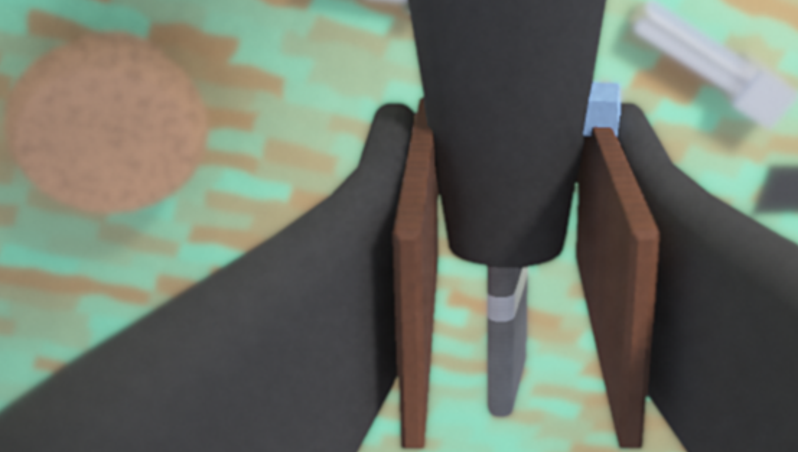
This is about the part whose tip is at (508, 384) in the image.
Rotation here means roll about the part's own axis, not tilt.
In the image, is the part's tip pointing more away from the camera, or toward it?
away

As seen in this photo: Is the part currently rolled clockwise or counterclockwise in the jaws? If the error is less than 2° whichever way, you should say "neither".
clockwise

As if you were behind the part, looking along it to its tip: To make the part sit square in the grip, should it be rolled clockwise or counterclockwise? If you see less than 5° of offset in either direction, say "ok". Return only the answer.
counterclockwise
